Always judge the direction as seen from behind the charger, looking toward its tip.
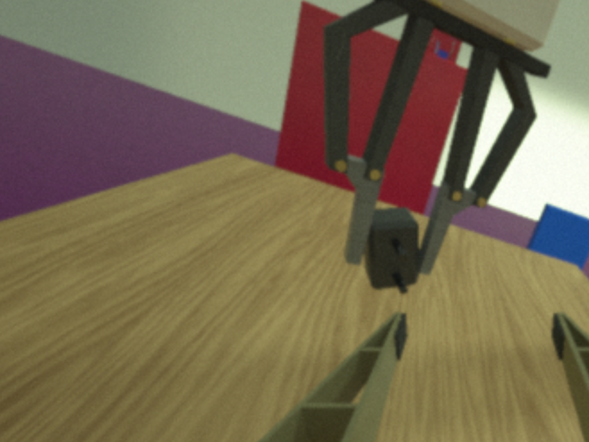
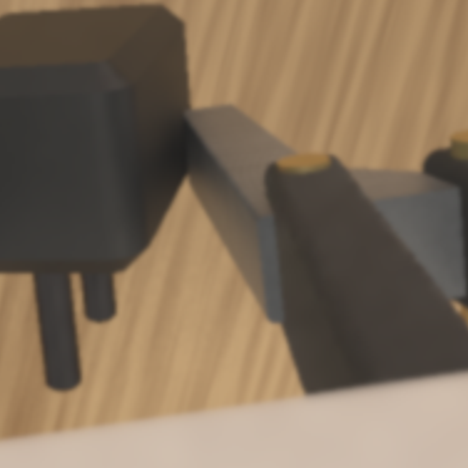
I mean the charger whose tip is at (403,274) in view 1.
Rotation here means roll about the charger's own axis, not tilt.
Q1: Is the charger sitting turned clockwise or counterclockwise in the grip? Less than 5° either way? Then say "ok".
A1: clockwise
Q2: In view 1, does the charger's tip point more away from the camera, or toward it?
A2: toward
